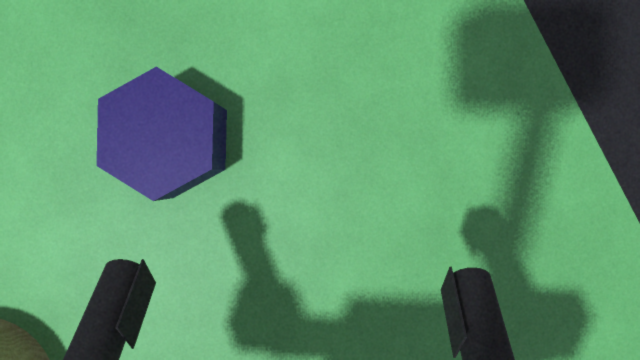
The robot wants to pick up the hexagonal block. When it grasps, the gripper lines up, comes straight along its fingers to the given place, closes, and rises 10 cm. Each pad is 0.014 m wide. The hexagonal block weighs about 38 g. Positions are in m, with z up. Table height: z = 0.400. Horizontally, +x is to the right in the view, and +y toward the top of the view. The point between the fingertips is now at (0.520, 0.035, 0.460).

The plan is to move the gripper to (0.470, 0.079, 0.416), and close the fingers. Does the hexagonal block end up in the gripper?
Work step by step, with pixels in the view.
Open fingertips: (76, 144) and (295, 147)
Their height above the table: 0.016 m
Way in: clear.
The fingers overlap it by 0.015 m from their tips.
Width at the pads: 0.047 m
Once gripped, the pads press on it head-on.
Weight: about 38 g
Center of mass: (165, 136)
The pads can hold that.
Answer: Yes

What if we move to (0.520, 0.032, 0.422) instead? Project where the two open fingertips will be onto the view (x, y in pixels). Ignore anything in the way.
(189, 257) and (419, 263)

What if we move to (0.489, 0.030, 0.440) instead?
(90, 273) and (344, 279)

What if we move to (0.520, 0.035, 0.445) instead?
(167, 261) and (433, 268)

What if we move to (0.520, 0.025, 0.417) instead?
(193, 272) and (416, 277)

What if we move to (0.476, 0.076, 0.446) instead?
(43, 146) and (307, 151)

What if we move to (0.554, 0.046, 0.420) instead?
(275, 223) and (504, 228)
